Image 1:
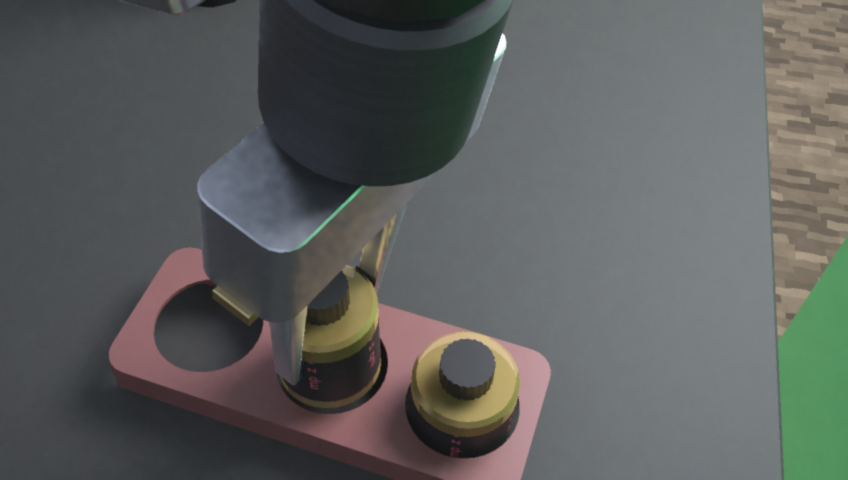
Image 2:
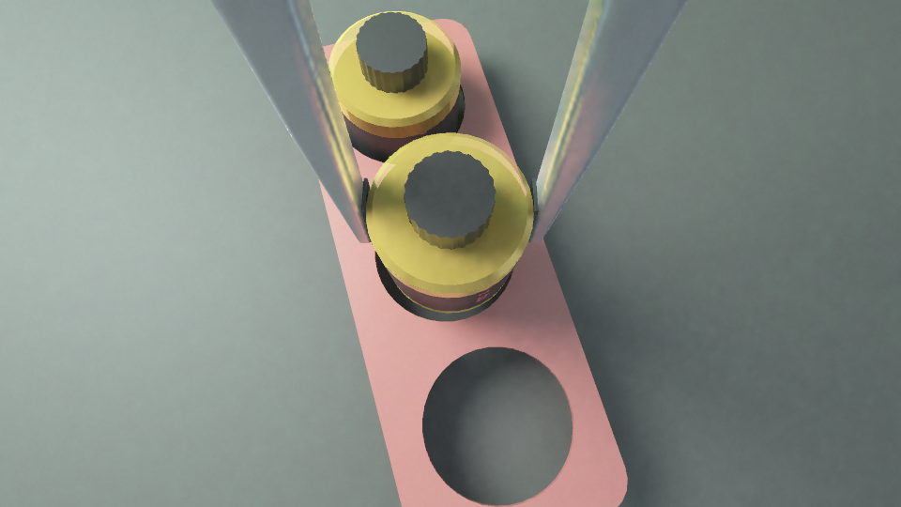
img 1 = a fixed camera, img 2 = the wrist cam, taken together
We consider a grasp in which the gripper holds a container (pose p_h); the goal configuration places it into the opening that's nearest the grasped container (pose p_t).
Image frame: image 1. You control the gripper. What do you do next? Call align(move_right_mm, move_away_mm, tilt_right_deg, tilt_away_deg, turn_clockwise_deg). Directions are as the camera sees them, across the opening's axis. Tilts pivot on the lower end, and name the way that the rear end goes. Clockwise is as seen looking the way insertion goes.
align(1.0, 1.4, 0, -2, 0)
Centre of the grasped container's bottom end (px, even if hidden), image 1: (330, 364)
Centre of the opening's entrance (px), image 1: (332, 363)
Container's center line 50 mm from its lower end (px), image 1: (322, 303)
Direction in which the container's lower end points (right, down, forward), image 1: [-0.01, 0.63, 0.78]
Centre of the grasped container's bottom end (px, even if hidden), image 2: (449, 250)
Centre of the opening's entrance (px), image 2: (445, 251)
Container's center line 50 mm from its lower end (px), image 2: (449, 208)
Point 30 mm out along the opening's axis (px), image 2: (446, 227)
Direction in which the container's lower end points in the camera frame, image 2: [0.00, 0.23, 0.97]
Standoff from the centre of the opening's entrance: 0.9 mm
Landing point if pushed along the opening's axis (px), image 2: (449, 250)
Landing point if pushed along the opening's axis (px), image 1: (330, 365)
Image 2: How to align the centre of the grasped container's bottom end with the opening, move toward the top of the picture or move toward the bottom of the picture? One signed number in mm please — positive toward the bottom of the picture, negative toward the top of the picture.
0.2
